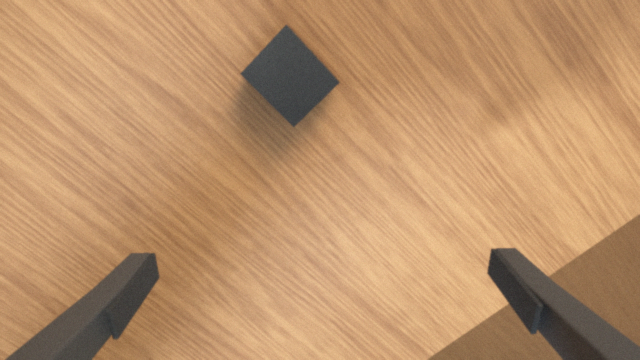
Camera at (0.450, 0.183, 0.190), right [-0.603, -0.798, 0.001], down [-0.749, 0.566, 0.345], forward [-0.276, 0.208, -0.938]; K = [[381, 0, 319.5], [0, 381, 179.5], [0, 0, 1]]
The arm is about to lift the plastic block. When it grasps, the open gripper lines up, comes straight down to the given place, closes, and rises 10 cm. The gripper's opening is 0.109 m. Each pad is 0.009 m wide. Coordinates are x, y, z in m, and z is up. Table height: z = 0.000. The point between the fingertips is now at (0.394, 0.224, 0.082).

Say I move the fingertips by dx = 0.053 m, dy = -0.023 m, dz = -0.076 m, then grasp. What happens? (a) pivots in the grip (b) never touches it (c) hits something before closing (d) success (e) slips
d

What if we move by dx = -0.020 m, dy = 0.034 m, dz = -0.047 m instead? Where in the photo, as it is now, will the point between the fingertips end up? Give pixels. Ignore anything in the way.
(291, 274)

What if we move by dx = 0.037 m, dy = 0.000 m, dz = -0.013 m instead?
(255, 164)
